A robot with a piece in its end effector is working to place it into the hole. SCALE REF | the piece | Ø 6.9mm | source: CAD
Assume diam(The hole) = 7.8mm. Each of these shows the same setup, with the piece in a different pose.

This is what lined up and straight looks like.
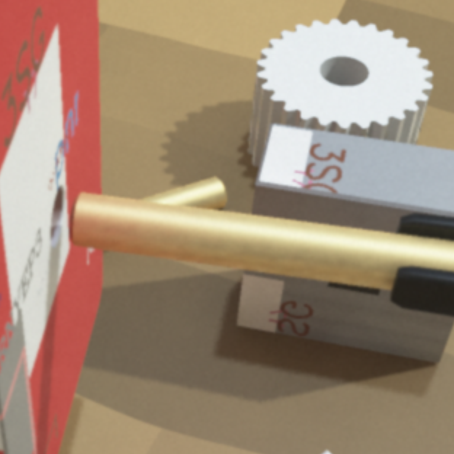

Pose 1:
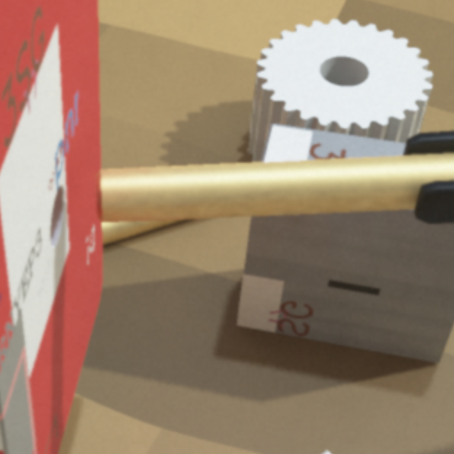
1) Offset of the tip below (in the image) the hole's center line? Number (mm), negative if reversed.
-3.2

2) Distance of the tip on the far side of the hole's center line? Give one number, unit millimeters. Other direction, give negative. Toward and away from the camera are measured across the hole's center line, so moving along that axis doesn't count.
1.6

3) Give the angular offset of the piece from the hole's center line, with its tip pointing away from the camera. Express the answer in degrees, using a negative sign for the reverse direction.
-9
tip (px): (96, 196)
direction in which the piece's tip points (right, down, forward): [-1.00, 0.04, 0.03]

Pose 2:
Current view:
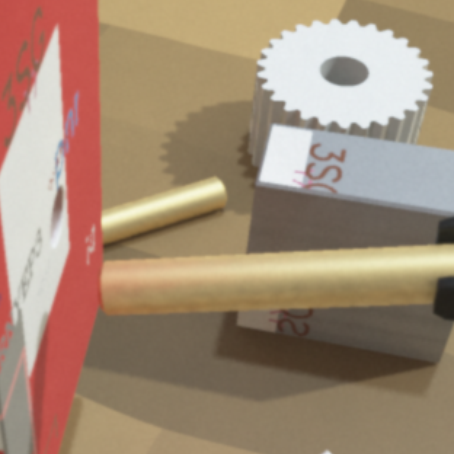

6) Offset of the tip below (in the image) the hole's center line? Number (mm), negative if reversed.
8.4

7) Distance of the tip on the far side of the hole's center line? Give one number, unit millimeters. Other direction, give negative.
-1.5

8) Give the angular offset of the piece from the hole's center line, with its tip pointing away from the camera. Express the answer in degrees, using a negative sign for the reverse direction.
4
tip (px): (102, 288)
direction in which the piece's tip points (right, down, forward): [-0.97, 0.03, 0.25]

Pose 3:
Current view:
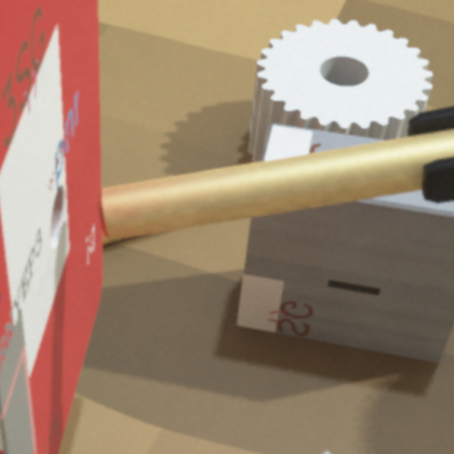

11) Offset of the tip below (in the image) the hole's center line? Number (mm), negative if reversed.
-0.9

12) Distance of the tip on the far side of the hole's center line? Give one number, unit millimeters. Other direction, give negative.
3.8

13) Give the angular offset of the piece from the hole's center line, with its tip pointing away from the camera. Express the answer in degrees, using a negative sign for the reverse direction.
-3
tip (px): (101, 215)
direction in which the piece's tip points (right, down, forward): [-0.98, 0.14, 0.14]
